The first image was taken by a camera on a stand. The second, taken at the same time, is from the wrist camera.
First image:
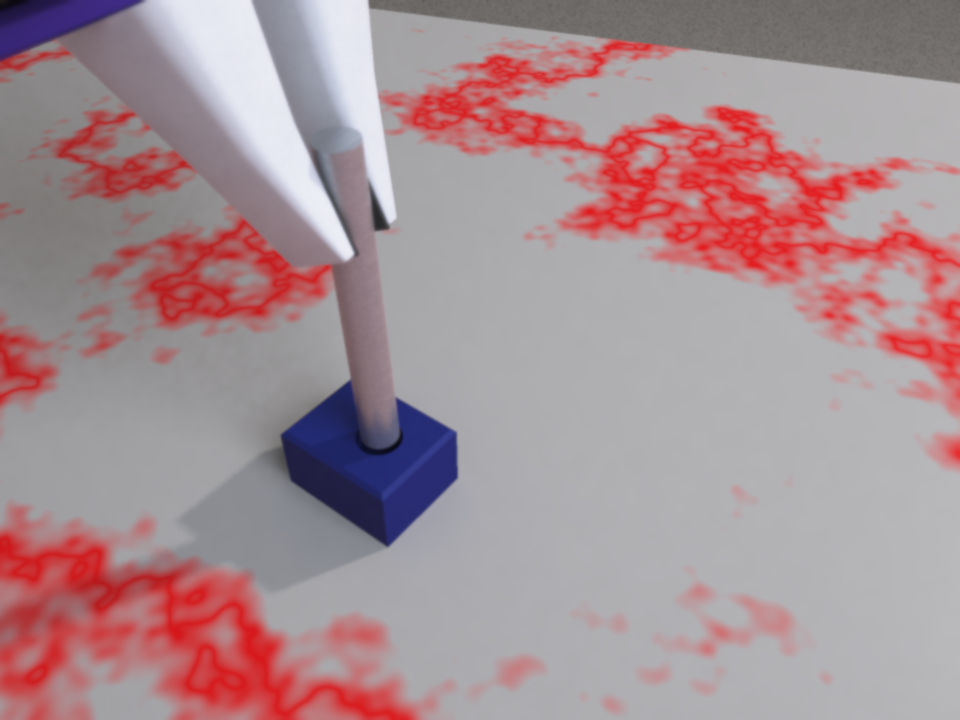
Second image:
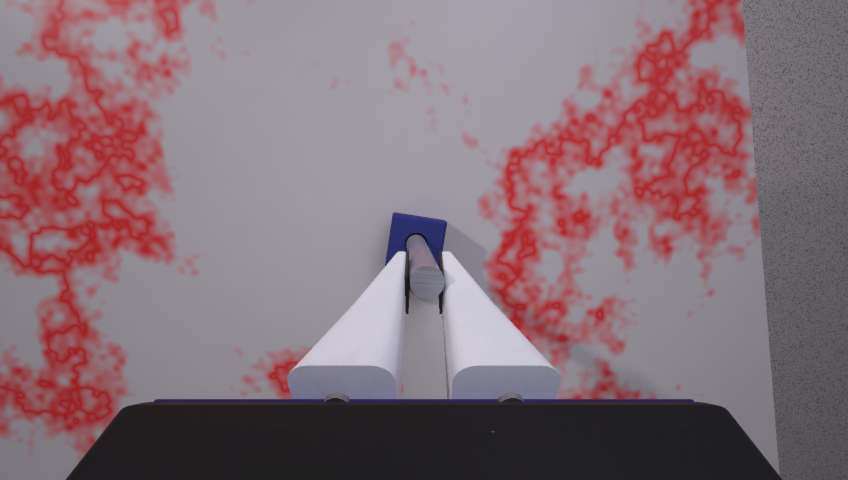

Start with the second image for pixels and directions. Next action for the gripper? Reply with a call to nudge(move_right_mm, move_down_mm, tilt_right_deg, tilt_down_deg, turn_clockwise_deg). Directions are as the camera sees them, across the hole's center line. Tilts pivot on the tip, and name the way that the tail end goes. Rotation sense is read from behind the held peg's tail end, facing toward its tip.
nudge(0.1, 0.3, -2, 0, 0)
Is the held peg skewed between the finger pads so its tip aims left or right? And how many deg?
Left, 3 degrees
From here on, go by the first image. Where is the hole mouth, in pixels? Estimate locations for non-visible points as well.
(379,437)
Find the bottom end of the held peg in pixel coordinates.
(380,433)
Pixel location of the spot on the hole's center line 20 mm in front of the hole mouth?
(372,380)
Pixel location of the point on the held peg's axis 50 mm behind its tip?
(357,278)
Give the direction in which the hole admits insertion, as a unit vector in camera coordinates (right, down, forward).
[0.00, 0.74, 0.68]
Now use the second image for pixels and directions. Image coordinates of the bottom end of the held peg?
(416,244)
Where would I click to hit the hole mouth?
(416,244)
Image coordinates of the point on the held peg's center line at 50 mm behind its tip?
(421,261)
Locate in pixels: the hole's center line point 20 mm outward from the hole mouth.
(416,250)
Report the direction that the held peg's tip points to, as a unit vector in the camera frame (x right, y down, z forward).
[-0.06, -0.12, 0.99]
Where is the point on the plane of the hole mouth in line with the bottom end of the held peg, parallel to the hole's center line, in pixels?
(416,243)
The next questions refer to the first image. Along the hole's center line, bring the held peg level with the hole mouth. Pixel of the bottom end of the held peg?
(380,437)
